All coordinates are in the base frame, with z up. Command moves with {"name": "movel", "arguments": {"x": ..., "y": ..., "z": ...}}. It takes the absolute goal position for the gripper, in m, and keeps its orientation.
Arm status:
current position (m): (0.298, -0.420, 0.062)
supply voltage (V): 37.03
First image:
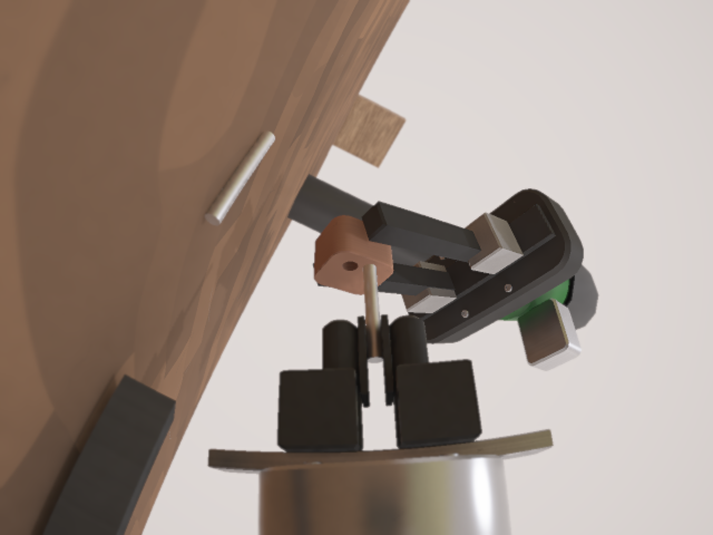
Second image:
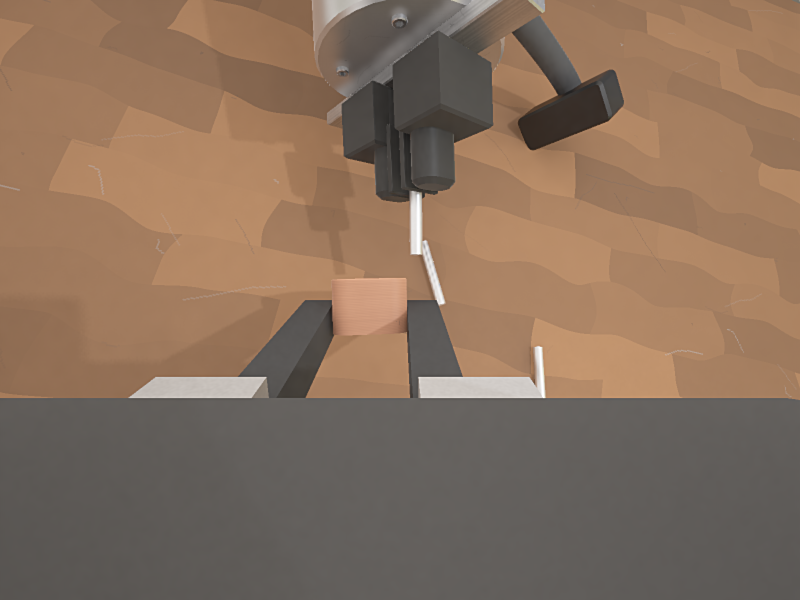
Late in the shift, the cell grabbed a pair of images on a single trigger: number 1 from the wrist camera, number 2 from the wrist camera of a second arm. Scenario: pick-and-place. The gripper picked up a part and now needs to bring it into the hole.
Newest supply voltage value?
37.03 V
